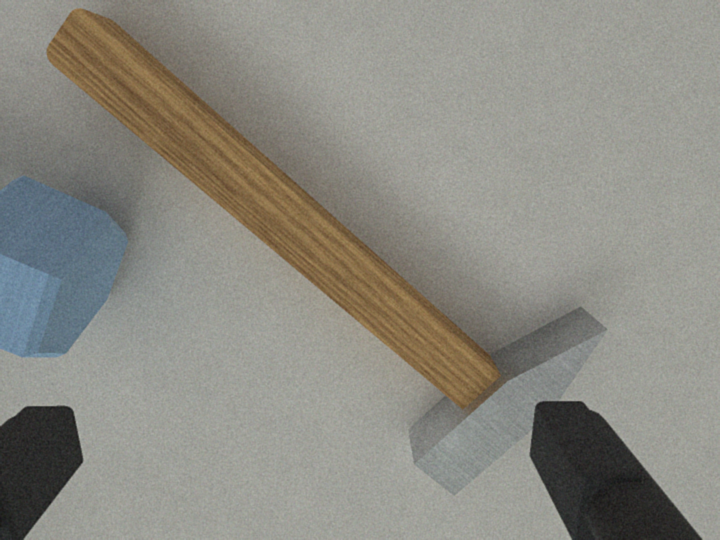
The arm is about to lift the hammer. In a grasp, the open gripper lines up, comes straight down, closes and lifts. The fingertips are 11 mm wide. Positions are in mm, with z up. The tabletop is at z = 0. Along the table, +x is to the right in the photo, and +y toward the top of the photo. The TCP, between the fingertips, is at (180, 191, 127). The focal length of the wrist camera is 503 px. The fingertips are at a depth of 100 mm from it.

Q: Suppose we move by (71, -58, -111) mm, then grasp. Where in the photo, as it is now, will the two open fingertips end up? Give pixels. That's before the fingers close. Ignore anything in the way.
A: (391, 391) and (592, 389)

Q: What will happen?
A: It's held firmly, and lifts cleanly.
